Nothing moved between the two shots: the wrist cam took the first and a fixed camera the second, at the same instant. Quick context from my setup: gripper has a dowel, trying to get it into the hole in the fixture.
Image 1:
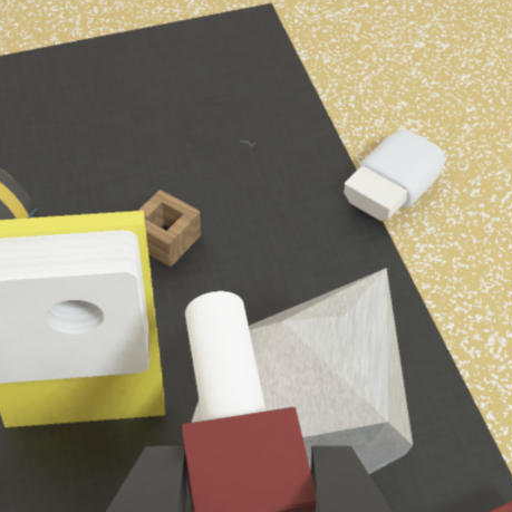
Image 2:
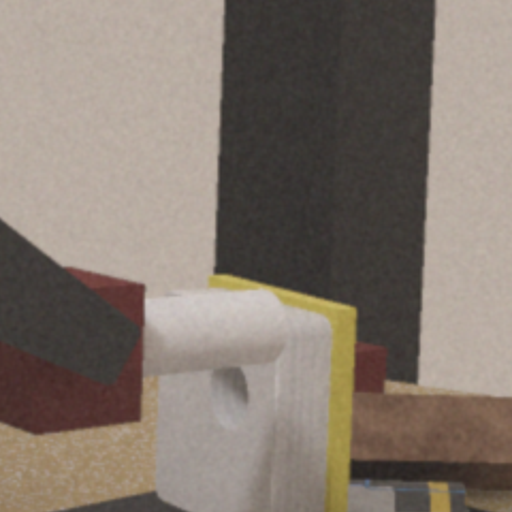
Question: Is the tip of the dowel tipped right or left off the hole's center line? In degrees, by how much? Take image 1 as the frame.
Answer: 5° left
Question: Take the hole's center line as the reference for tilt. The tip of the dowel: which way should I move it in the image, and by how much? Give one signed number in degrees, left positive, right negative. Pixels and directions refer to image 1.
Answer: -5°
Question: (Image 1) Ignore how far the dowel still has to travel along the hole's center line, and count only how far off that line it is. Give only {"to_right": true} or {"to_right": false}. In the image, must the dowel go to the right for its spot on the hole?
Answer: {"to_right": false}
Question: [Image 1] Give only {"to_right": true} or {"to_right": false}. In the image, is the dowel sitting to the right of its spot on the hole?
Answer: {"to_right": true}
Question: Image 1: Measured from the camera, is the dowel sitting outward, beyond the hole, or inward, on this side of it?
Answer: Inward
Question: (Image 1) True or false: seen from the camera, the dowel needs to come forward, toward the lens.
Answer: False
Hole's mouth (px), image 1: (74, 317)
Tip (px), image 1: (214, 309)
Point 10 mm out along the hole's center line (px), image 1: (73, 353)
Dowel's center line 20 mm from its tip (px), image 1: (229, 389)
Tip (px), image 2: (263, 326)
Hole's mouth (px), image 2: (228, 393)
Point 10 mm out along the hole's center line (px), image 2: (183, 397)
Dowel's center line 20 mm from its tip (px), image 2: (167, 335)
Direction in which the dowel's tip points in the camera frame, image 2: [0.75, -0.03, 0.66]
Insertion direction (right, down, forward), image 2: [0.81, -0.01, 0.59]
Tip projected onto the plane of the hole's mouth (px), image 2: (331, 321)
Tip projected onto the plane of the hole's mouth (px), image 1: (210, 258)
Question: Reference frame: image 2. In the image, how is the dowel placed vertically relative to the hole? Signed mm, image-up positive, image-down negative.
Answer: +11.4 mm
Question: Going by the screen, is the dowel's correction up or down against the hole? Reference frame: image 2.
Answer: The correction is down on the screen.
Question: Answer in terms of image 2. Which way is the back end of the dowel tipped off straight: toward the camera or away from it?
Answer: The back end is tipped toward the camera.
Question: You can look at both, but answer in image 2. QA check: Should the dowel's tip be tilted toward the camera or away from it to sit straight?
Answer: The tip should be tilted 5° toward the camera.
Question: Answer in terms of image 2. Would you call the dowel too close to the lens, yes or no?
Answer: Yes
